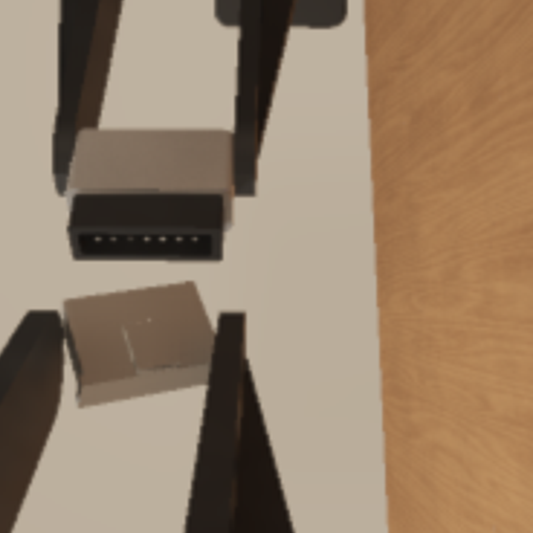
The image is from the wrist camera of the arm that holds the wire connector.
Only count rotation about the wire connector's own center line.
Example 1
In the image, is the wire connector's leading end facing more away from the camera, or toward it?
away
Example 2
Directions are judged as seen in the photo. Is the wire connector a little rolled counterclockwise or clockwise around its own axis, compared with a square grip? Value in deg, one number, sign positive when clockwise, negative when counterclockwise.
13.9
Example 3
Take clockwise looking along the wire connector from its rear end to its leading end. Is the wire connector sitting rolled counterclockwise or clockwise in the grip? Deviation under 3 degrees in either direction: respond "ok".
clockwise
